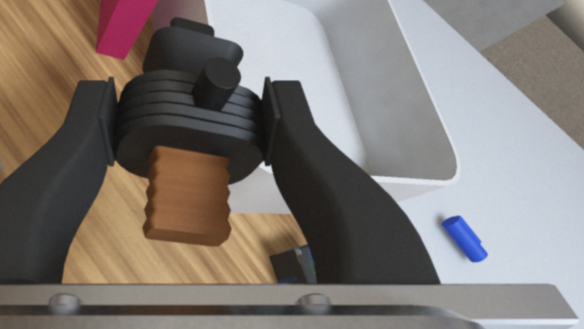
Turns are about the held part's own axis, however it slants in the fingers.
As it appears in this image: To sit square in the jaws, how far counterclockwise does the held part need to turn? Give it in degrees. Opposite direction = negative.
17

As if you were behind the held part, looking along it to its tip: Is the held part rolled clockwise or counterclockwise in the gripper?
Clockwise

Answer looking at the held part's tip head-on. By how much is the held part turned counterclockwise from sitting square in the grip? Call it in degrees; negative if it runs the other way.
17

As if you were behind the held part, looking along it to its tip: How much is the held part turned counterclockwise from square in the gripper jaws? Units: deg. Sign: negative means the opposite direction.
-17

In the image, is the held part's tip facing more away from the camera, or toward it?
Away
